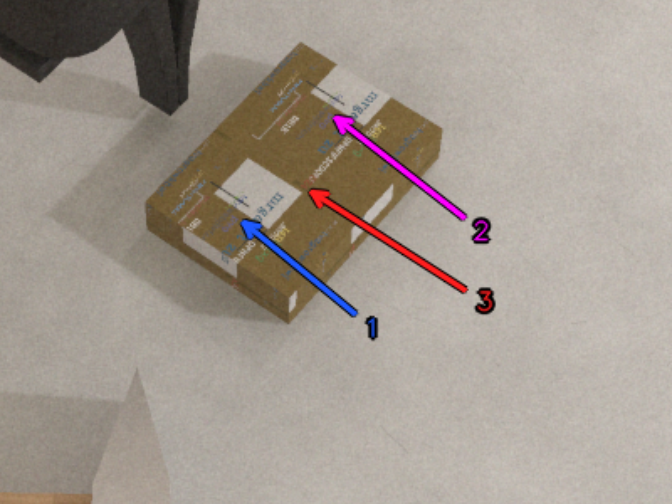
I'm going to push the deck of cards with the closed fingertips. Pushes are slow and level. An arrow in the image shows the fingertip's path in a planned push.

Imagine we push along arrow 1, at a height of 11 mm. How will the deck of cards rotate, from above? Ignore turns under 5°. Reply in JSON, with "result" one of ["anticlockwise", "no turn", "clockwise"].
{"result": "clockwise"}
